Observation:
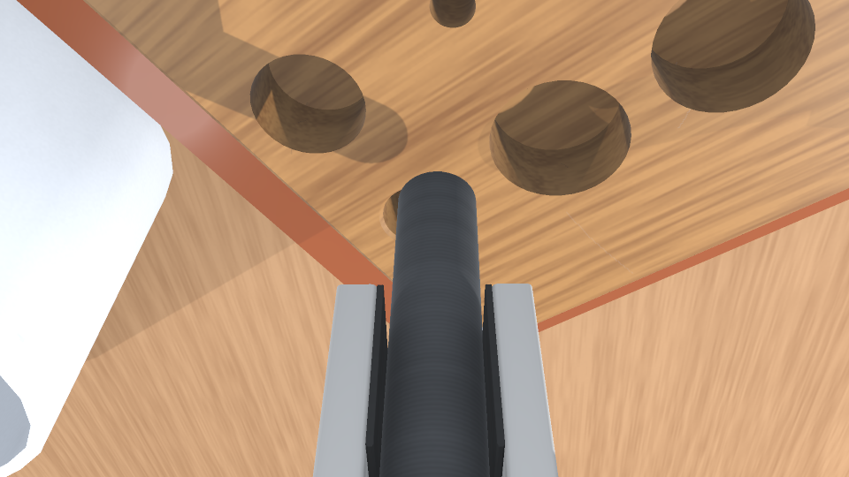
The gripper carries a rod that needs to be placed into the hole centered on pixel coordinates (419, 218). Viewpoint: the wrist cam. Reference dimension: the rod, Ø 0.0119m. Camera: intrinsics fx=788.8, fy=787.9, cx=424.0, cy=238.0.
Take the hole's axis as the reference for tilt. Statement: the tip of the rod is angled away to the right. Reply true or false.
false
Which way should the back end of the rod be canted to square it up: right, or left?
It should be canted left.
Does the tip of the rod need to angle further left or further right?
Further right
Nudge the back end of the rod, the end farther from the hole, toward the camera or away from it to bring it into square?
Away from it
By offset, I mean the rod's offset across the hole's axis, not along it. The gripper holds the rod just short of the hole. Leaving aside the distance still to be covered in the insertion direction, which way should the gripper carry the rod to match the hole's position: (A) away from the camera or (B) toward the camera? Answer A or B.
A
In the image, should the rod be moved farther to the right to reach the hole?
No
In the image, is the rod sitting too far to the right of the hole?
Yes
